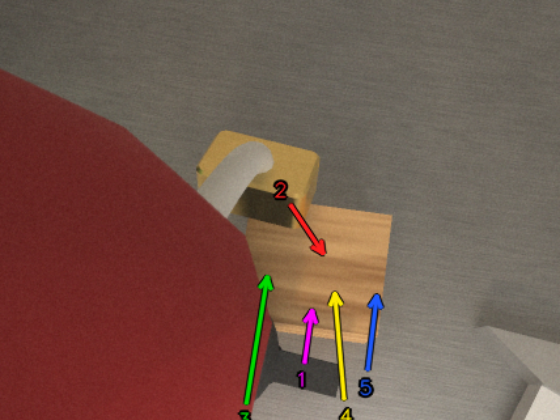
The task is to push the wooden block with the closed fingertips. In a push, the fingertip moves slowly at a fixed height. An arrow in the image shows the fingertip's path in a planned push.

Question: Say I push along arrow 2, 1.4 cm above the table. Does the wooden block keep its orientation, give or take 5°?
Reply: No
